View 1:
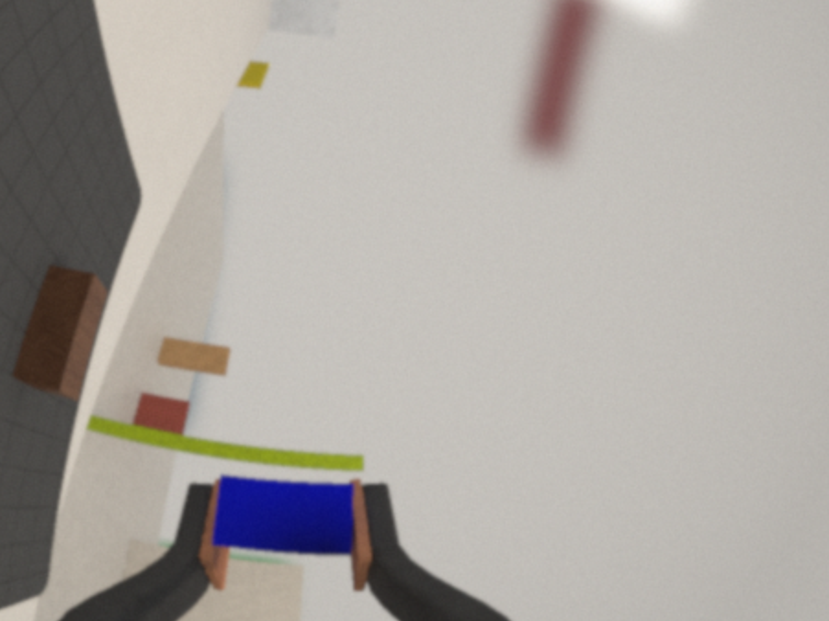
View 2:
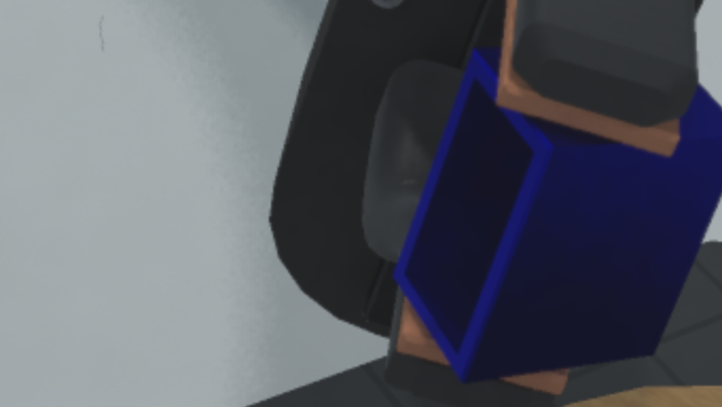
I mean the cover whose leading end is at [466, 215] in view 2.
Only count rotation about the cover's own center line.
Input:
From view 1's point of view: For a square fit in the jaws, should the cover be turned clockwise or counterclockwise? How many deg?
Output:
counterclockwise, 4 deg
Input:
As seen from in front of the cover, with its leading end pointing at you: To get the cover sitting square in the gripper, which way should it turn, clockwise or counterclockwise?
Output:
clockwise
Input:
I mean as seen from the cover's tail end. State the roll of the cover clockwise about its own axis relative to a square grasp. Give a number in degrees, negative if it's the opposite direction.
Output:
4
